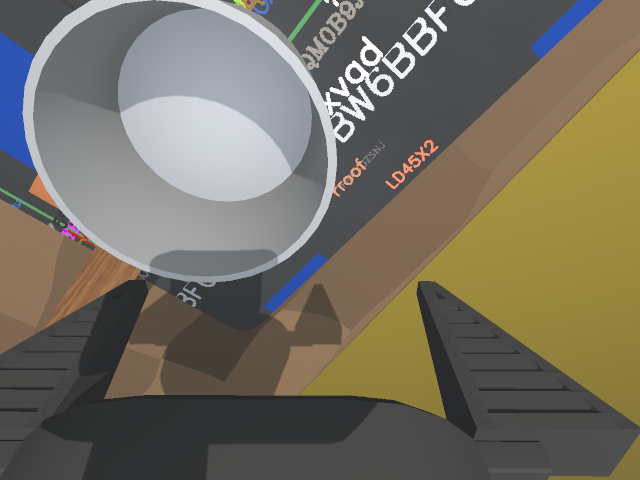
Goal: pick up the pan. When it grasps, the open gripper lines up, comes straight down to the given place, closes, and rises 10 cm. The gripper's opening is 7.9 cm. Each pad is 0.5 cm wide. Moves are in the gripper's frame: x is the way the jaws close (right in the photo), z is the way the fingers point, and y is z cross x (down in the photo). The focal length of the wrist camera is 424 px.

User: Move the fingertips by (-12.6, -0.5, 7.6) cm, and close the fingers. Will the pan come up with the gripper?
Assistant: Yes
